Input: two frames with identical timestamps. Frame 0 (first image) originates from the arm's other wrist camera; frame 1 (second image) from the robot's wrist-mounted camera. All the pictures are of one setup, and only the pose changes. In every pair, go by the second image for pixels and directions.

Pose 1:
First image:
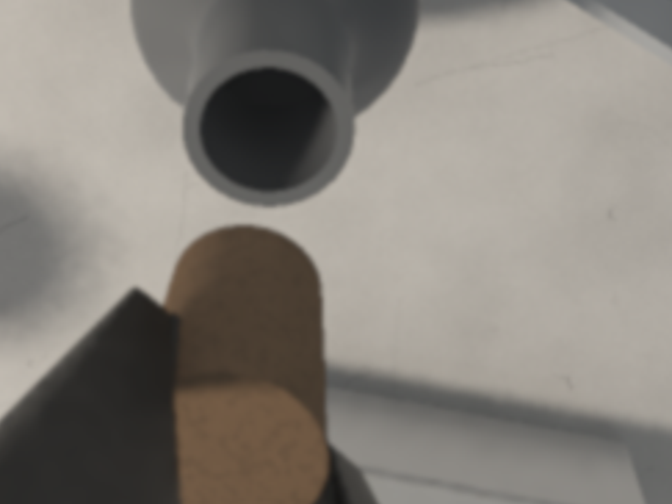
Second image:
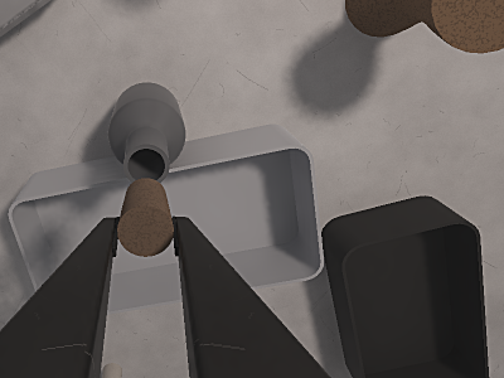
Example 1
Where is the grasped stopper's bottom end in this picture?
(145, 197)

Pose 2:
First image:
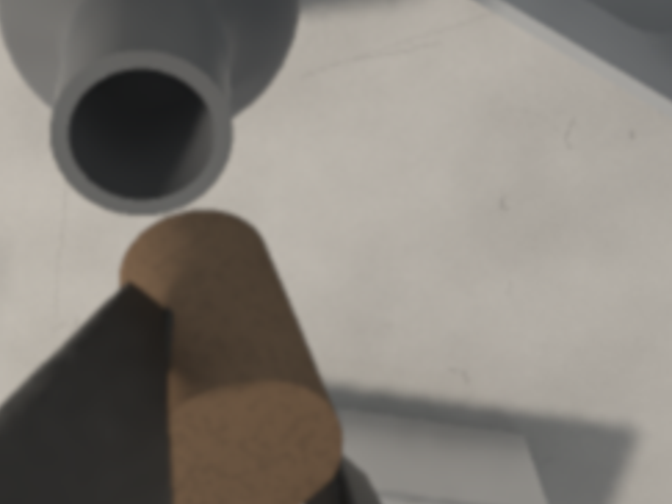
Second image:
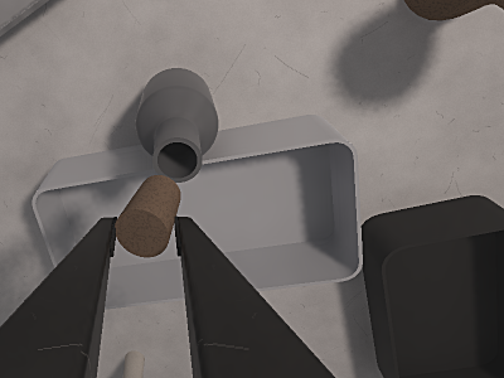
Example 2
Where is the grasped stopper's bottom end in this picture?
(160, 193)
